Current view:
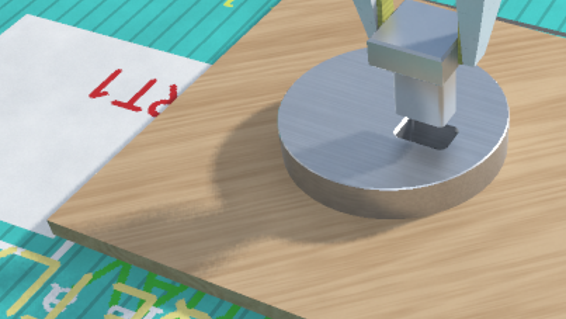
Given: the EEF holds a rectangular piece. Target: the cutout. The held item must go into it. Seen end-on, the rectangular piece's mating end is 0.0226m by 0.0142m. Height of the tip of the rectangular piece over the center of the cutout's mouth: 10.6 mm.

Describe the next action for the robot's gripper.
It's lined up and straight, so push it straight in.
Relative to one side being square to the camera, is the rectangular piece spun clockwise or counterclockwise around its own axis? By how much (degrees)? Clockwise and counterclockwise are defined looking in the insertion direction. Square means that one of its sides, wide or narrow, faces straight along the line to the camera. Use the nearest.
28° clockwise
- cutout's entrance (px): (426, 131)
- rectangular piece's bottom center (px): (425, 111)
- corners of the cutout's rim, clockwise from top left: (409, 114), (458, 129), (443, 149), (393, 134)
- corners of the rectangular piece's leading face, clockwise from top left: (409, 94), (457, 108), (442, 128), (393, 113)
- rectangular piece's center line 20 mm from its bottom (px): (424, 69)
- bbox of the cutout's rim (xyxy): [393, 114, 458, 149]
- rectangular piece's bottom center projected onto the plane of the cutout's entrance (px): (426, 132)
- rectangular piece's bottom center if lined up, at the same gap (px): (425, 111)
